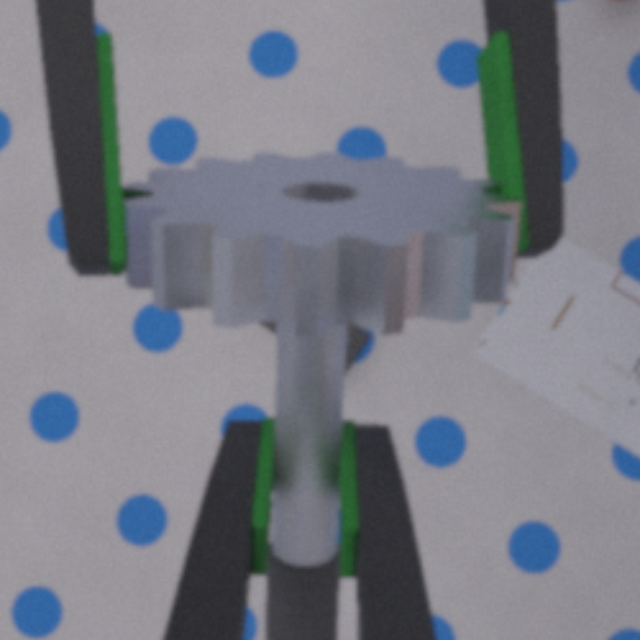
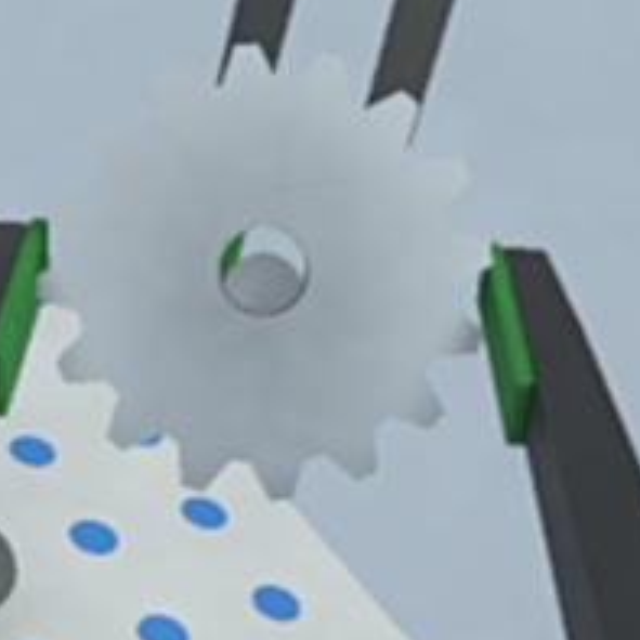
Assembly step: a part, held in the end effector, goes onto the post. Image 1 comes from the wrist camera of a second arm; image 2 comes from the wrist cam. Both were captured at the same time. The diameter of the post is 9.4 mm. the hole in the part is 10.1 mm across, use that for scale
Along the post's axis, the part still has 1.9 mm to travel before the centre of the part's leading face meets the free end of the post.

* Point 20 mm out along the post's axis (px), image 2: (263, 286)
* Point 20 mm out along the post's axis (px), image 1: (319, 127)
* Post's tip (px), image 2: (263, 292)
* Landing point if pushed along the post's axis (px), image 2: (263, 270)
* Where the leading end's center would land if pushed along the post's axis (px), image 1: (318, 284)
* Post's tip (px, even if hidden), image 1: (313, 277)
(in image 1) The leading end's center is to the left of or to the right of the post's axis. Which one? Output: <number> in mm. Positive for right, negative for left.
1
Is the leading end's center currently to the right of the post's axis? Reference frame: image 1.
Yes
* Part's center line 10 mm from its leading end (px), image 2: (263, 270)
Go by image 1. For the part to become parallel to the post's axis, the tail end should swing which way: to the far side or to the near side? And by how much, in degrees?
Near side, 3°
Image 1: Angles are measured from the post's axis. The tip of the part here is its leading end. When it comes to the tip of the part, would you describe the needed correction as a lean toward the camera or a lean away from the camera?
Away
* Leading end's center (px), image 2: (263, 269)
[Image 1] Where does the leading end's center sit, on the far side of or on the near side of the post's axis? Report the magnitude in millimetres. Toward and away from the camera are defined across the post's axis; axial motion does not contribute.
Near side, 3 mm
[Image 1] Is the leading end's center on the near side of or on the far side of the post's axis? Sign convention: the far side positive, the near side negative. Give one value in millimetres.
-3
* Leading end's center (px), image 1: (319, 270)
